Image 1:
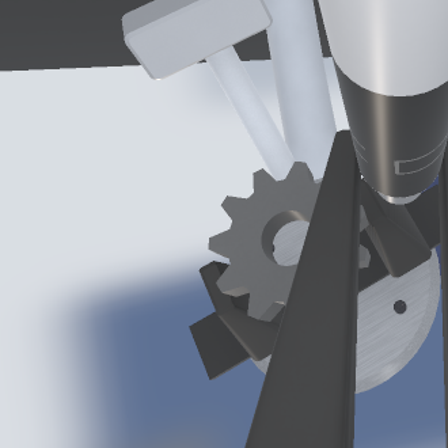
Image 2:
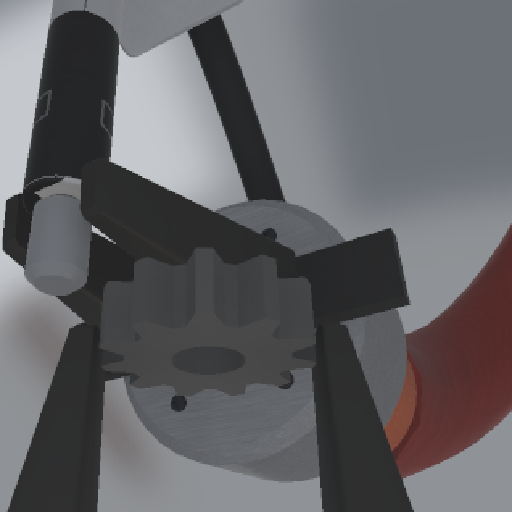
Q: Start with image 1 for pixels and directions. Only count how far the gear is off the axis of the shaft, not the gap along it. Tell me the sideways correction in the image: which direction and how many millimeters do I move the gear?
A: Right, 27.3 mm
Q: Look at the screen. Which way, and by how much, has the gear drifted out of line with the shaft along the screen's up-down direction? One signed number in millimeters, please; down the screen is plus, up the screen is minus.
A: +12.5 mm
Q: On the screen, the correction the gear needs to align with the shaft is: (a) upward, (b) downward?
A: (a) upward
